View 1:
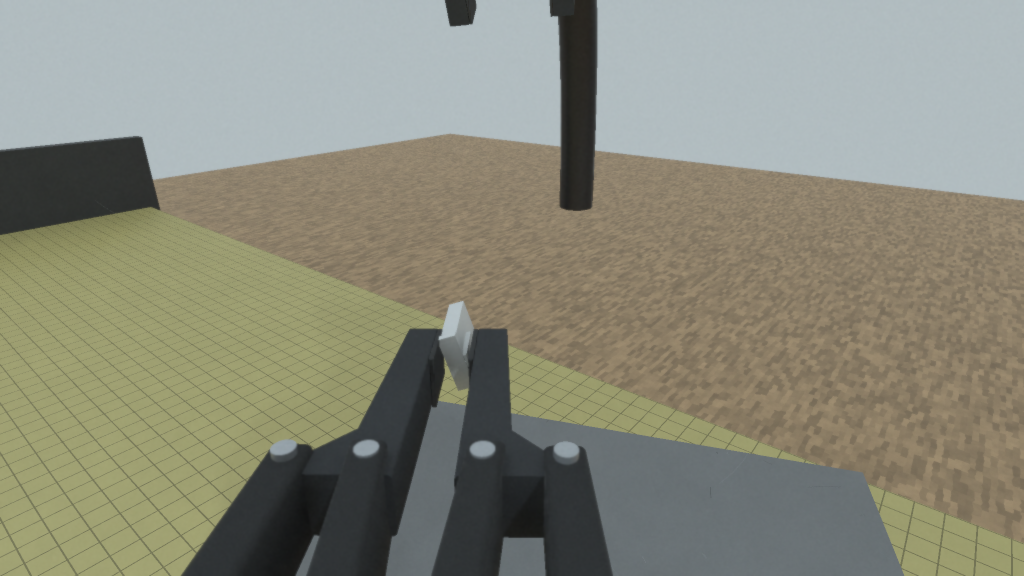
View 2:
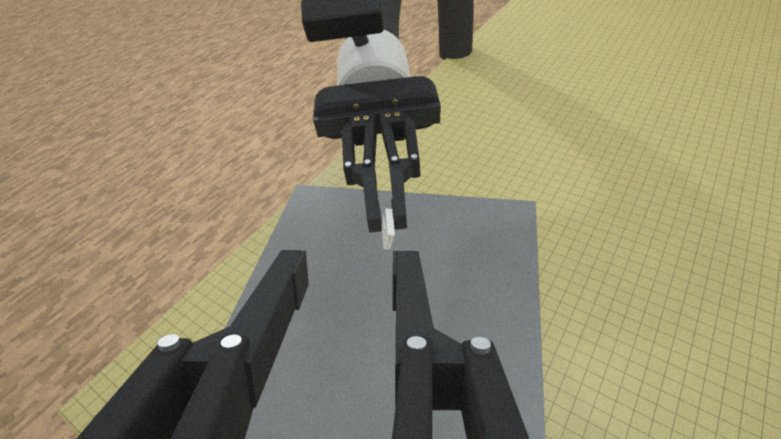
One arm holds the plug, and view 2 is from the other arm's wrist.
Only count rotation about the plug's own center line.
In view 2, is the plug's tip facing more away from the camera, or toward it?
Toward

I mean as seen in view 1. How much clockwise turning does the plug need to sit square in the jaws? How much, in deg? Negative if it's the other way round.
+17

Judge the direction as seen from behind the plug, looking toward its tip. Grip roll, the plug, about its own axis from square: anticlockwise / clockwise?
Anticlockwise

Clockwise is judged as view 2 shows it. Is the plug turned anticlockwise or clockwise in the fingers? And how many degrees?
Clockwise, 17°
